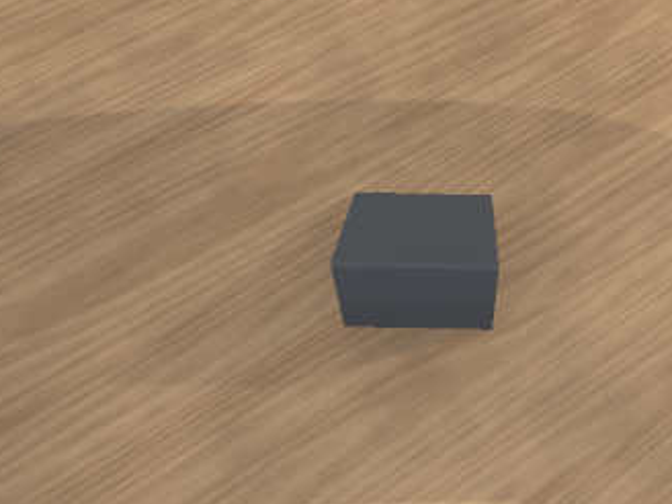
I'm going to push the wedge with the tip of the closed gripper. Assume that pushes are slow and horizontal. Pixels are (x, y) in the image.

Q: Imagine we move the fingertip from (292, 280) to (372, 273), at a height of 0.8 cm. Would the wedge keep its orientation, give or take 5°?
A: Yes
